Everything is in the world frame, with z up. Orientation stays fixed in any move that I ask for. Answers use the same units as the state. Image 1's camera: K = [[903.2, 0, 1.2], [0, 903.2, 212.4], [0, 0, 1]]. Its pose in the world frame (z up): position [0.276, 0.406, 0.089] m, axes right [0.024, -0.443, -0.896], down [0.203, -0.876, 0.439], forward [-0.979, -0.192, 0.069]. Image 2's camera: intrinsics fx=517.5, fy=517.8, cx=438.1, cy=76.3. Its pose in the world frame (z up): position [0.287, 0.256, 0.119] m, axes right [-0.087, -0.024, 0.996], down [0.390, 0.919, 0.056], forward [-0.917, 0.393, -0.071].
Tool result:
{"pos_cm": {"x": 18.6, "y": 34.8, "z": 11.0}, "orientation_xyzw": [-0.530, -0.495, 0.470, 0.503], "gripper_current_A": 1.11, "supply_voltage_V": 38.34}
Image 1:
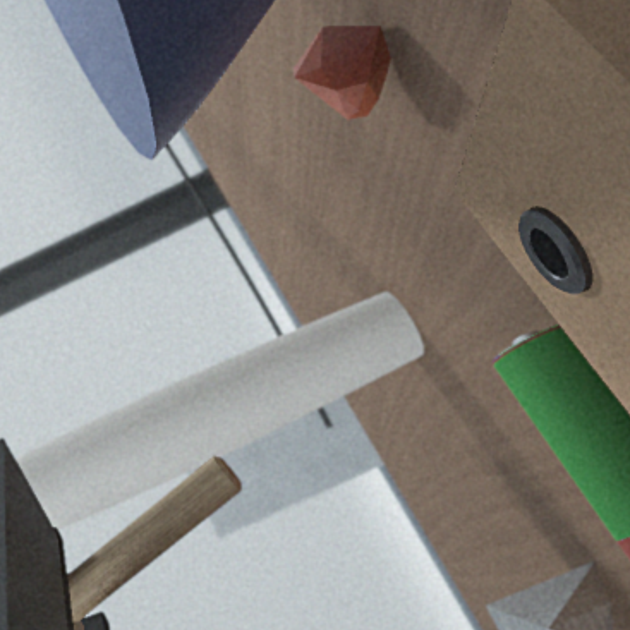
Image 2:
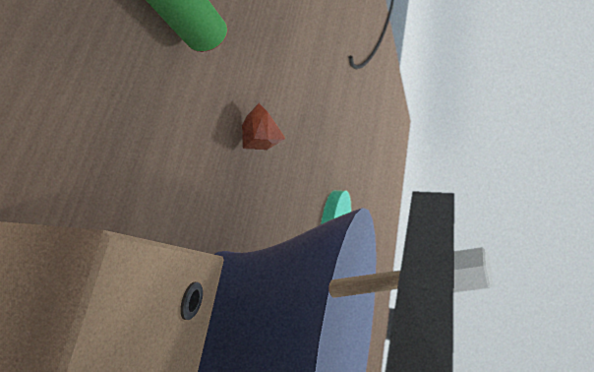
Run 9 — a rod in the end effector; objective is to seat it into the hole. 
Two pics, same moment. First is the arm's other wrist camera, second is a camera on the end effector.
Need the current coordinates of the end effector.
{"x": 18.6, "y": 34.8, "z": 11.0}

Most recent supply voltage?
38.34 V

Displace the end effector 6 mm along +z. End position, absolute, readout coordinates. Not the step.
{"x": 18.6, "y": 34.8, "z": 11.6}
